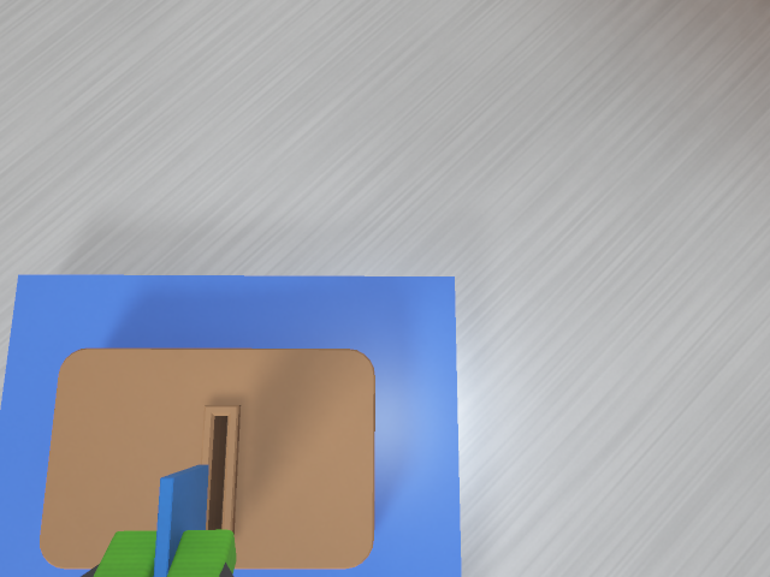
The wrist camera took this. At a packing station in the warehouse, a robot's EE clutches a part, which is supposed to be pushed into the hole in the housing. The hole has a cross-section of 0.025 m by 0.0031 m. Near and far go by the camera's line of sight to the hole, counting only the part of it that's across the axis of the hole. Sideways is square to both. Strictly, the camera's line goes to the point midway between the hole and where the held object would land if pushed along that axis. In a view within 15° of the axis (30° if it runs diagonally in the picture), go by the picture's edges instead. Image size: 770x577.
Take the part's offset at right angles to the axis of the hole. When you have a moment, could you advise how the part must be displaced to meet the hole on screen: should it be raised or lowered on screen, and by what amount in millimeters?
Raised, 8 mm
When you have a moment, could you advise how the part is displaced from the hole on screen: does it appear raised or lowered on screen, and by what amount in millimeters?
Lowered, 8 mm
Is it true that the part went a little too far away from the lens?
Yes
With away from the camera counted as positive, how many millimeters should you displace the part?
-5 mm
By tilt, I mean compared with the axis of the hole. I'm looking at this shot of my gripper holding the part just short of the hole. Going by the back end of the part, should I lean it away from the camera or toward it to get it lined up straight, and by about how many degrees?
Away from the camera, 5°
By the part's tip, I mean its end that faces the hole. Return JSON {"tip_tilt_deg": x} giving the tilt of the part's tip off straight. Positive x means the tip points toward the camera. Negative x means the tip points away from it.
{"tip_tilt_deg": -5}
